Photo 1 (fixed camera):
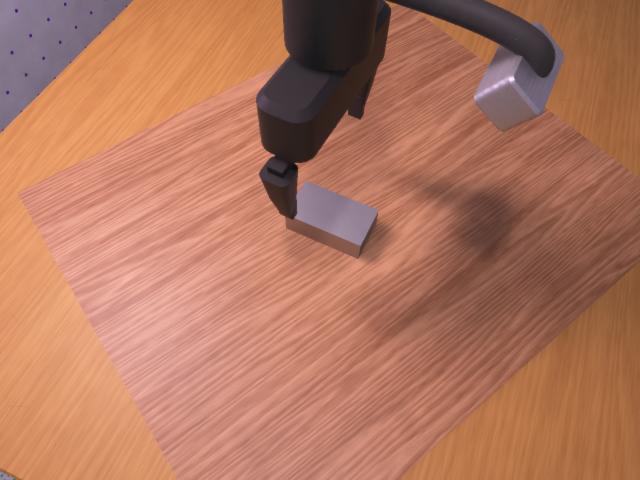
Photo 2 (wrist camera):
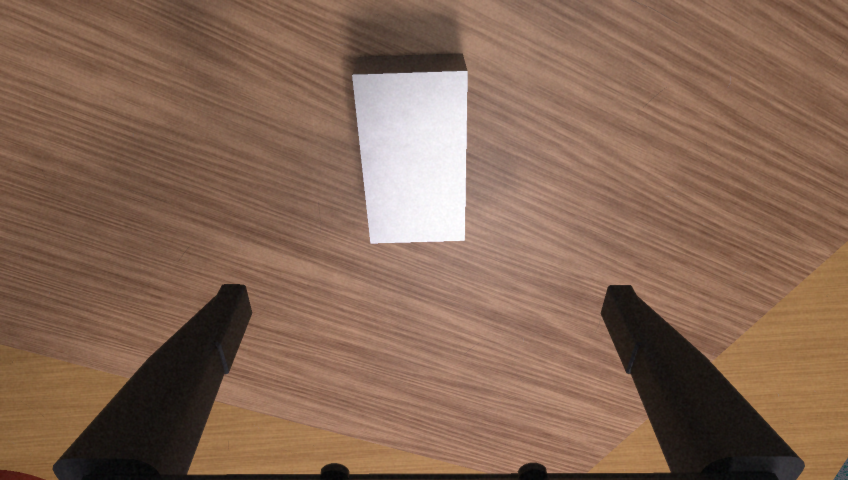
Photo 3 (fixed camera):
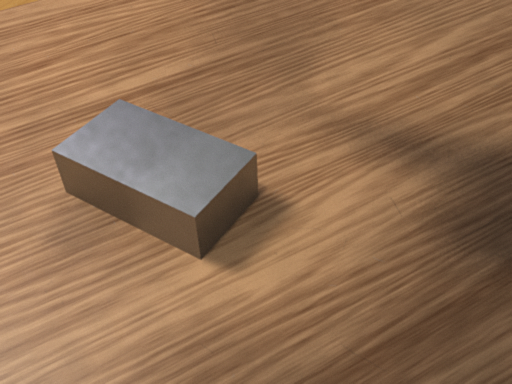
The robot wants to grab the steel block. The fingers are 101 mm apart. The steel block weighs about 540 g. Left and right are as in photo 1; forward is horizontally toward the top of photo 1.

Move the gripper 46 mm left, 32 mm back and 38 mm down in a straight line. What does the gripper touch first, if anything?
Nothing
